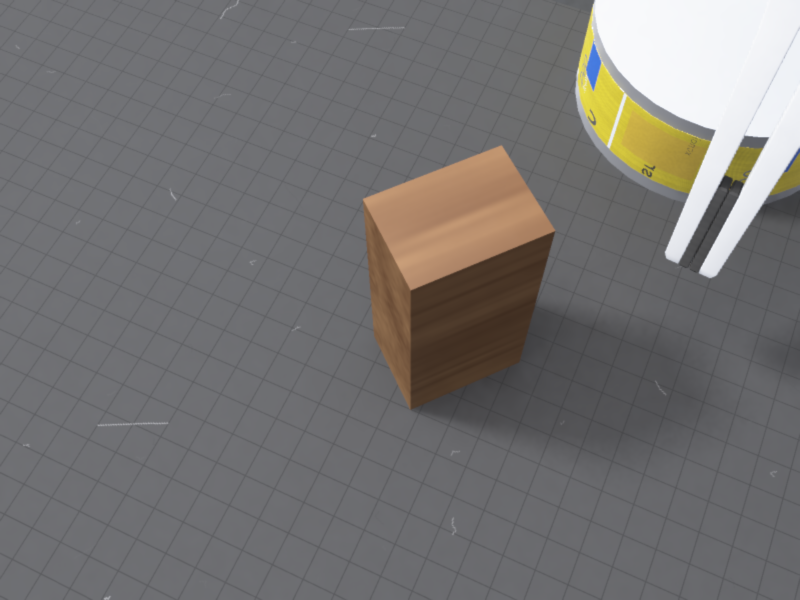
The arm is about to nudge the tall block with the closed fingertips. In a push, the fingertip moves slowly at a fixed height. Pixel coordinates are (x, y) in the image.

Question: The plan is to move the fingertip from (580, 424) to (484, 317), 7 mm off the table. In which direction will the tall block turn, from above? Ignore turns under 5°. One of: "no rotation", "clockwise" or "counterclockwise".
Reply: counterclockwise
